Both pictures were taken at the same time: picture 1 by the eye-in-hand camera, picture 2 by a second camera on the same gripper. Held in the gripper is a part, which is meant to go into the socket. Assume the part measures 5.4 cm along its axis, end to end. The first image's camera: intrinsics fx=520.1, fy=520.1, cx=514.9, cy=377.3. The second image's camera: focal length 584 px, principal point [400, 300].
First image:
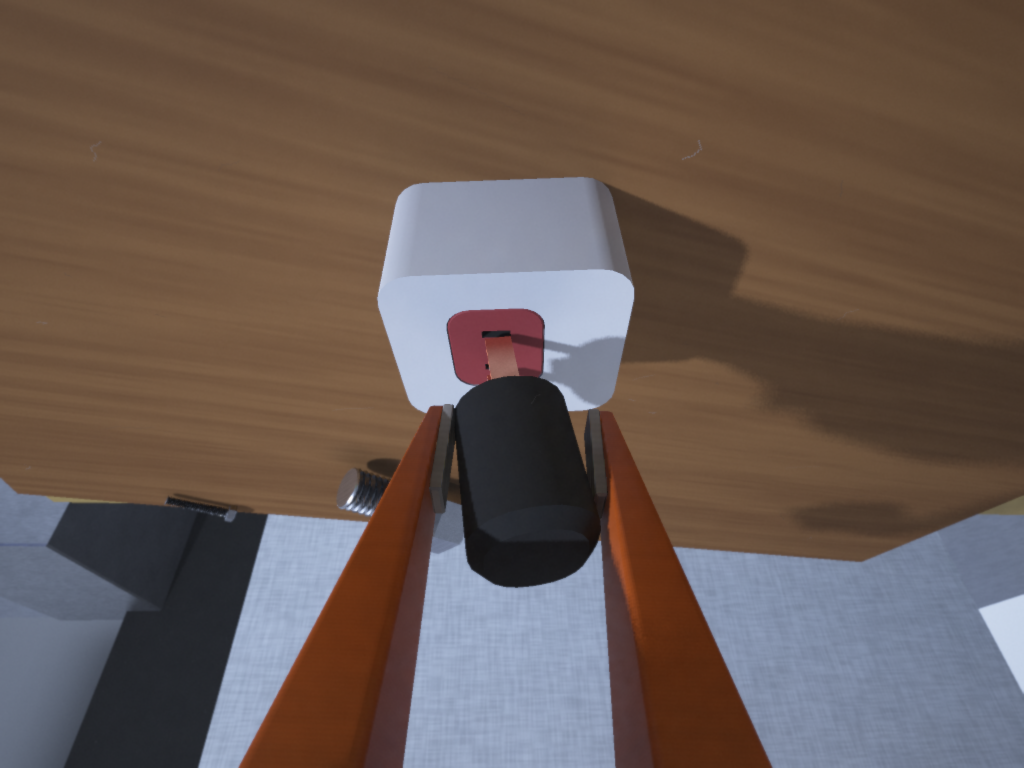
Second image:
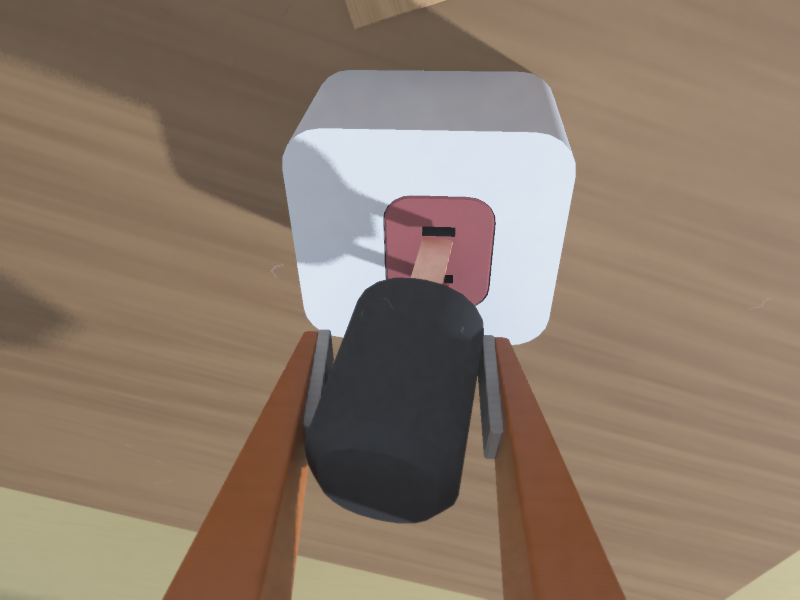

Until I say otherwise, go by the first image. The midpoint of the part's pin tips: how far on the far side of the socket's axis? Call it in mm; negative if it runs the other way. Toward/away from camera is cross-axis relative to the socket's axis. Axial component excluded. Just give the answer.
-0.1
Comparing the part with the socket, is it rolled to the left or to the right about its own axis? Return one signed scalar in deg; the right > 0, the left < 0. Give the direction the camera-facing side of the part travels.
2
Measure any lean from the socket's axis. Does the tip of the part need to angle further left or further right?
Further right
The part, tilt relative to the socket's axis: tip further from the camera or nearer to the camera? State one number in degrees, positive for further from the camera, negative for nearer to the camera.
7
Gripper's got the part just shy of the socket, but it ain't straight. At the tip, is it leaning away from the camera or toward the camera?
Away
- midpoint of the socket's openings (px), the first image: [497, 350]
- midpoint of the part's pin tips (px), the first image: [498, 357]
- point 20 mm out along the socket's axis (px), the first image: [497, 415]
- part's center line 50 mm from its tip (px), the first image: [532, 539]
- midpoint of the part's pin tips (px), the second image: [436, 262]
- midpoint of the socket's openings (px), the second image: [438, 255]
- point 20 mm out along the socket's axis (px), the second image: [434, 313]
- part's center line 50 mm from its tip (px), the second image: [383, 464]
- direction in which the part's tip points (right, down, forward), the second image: [0.21, -0.70, 0.69]
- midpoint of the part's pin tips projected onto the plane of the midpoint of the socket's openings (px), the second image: [437, 256]
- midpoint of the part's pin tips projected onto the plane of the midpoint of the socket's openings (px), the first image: [498, 350]
